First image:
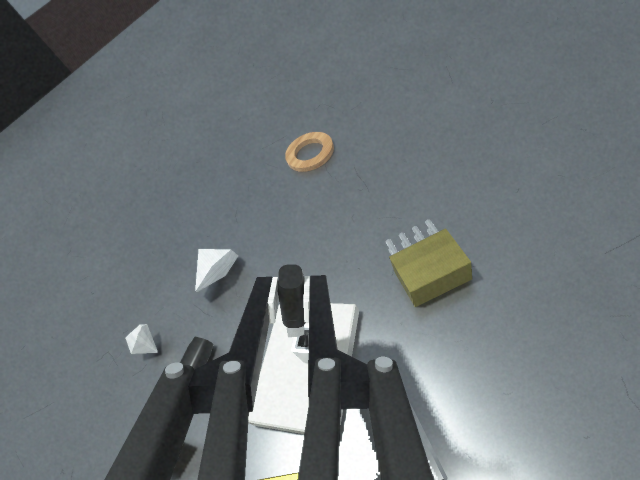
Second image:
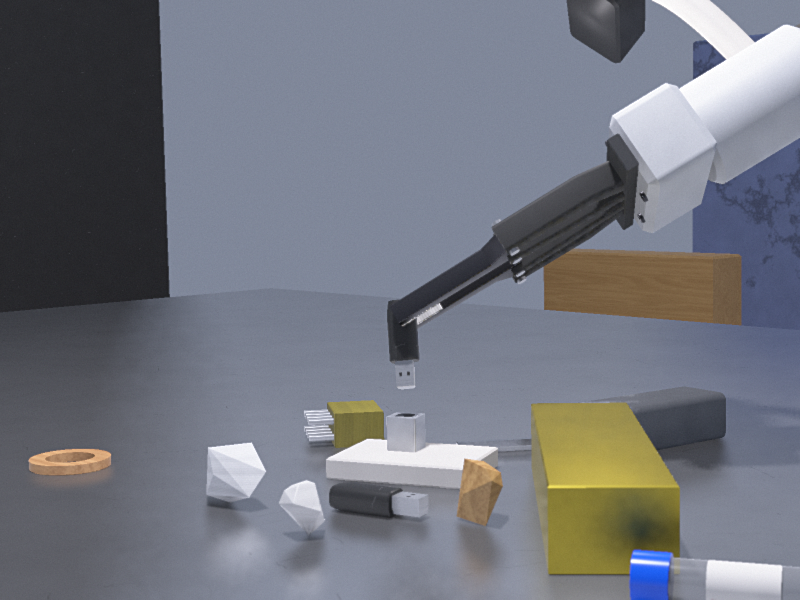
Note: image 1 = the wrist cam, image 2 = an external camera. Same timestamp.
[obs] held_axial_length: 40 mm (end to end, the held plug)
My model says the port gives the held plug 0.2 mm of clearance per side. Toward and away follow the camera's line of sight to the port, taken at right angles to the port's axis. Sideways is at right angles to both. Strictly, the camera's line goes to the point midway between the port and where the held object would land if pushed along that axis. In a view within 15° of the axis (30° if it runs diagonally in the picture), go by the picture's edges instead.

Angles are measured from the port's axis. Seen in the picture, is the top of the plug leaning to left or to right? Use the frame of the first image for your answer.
right
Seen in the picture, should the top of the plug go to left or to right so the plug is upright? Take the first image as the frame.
left
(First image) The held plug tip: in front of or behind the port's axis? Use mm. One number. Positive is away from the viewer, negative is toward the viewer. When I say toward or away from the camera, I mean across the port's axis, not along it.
-0.2
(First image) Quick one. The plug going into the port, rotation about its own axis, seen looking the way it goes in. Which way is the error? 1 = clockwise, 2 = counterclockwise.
2
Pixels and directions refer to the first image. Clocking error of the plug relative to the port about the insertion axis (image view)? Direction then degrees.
CCW 14 deg
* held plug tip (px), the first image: [296, 329]
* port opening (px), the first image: [306, 338]
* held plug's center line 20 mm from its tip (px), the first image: [293, 304]
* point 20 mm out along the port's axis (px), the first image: [291, 321]
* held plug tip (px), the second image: [406, 387]
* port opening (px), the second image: [405, 415]
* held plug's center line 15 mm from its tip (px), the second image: [404, 354]
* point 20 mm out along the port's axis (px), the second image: [405, 371]
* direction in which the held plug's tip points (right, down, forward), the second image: [0.07, 0.97, -0.22]
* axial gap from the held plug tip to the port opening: 12.5 mm
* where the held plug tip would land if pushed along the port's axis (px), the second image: [407, 415]
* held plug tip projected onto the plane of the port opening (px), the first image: [305, 339]
